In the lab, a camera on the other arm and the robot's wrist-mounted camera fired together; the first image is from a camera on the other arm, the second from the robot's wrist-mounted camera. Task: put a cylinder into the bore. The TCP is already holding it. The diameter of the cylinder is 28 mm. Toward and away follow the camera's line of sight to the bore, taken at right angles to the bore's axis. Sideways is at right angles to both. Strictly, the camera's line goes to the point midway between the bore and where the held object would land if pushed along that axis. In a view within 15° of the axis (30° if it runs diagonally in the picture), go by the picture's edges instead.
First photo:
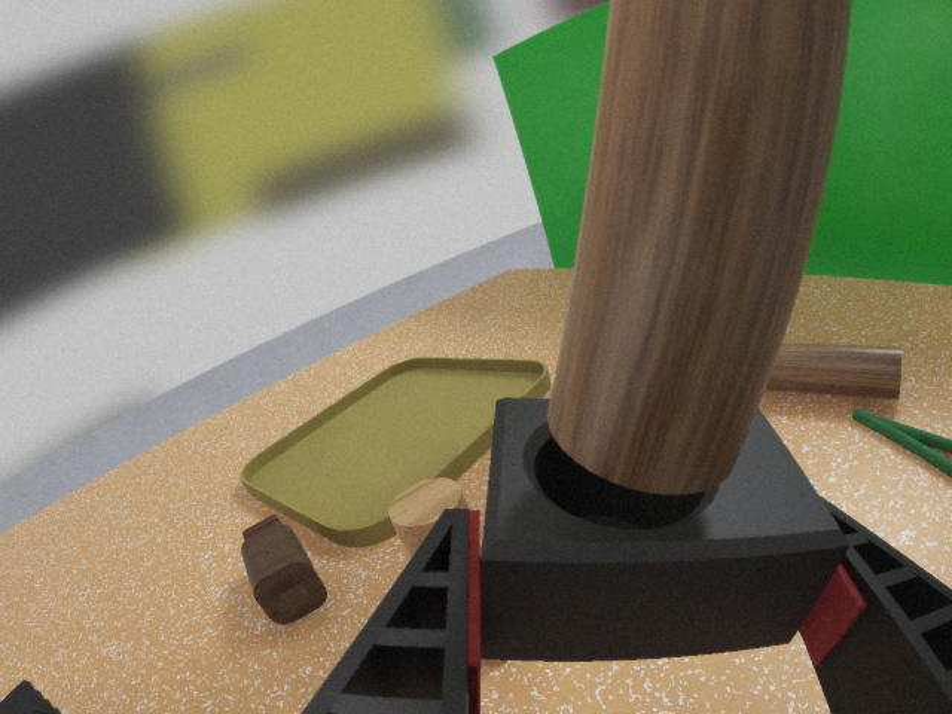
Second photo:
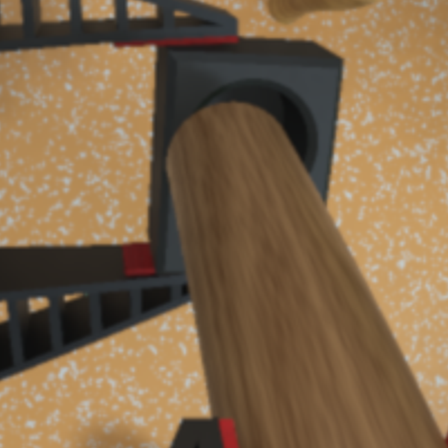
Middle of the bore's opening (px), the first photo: (622, 459)
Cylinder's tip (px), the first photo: (643, 428)
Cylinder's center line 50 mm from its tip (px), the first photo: (725, 57)
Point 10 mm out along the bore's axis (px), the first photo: (632, 407)
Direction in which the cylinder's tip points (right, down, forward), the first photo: [-0.09, 0.89, 0.45]
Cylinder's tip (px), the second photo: (229, 161)
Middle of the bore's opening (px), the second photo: (251, 146)
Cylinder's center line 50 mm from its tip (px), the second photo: (273, 284)
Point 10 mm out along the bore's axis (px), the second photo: (261, 160)
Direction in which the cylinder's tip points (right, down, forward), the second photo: [0.01, -0.48, 0.88]
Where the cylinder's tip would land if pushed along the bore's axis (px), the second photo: (220, 146)
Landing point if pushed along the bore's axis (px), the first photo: (631, 488)
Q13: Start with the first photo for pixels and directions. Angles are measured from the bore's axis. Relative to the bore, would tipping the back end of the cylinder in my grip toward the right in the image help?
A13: No
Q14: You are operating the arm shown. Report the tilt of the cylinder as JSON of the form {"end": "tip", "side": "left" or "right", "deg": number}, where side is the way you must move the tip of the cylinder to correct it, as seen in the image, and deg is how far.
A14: {"end": "tip", "side": "right", "deg": 6}
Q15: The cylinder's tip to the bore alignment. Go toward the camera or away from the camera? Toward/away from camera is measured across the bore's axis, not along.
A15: Away
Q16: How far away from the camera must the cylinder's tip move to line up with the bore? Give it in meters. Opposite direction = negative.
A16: 0.0072
